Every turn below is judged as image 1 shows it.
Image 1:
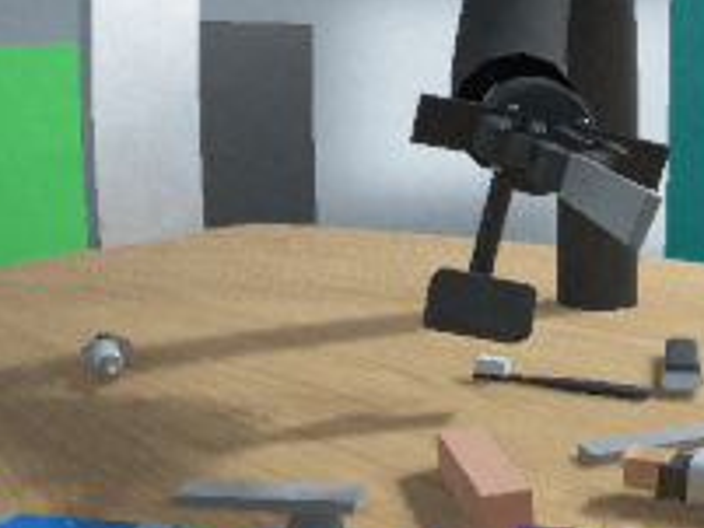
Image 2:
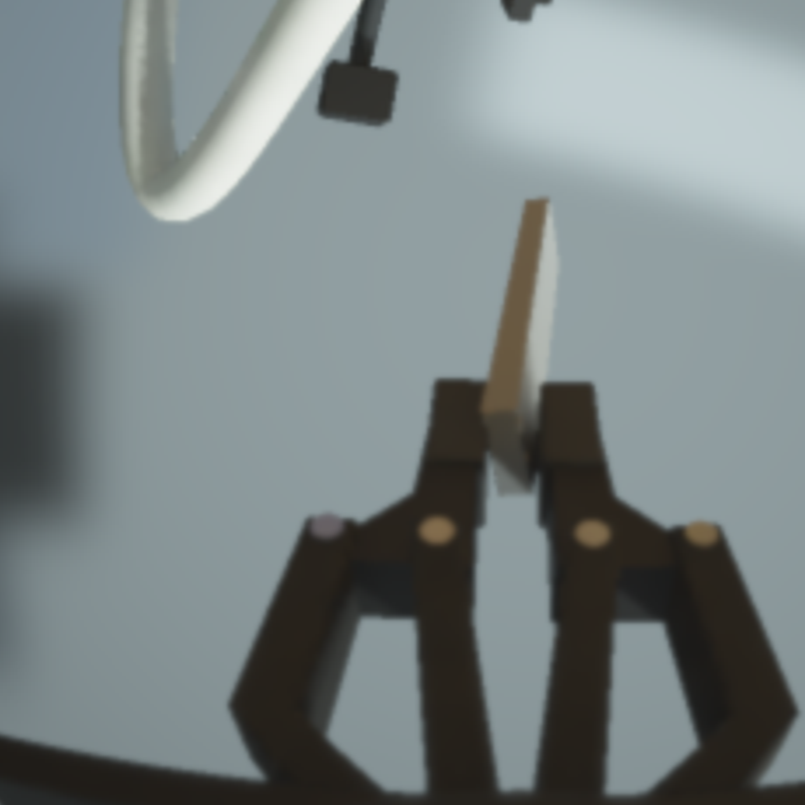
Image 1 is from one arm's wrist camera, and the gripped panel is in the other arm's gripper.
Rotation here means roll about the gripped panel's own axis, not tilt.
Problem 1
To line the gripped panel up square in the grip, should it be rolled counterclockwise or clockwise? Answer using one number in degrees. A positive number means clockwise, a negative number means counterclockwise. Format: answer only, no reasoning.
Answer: -10
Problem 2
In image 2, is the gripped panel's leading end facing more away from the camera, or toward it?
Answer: Away
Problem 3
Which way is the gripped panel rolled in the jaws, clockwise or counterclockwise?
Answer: Clockwise
